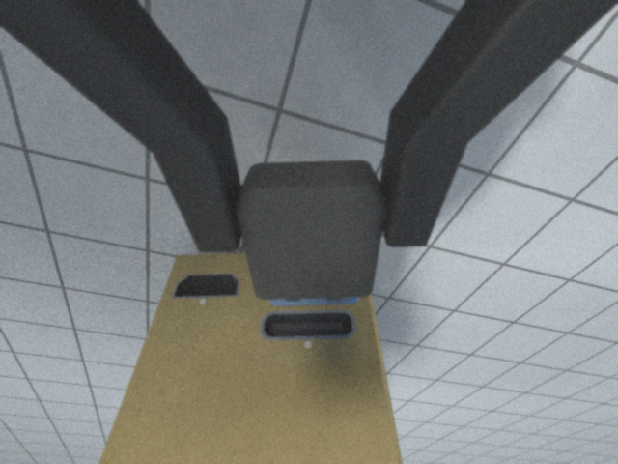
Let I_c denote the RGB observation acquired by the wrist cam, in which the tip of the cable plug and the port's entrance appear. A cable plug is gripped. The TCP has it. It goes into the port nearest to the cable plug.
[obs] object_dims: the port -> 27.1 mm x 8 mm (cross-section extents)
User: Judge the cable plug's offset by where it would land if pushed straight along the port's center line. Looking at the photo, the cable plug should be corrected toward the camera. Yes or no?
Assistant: Yes
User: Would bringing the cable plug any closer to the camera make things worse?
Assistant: No
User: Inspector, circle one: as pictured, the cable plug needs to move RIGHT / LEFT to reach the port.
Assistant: Left
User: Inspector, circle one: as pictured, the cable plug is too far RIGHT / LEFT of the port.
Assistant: Right
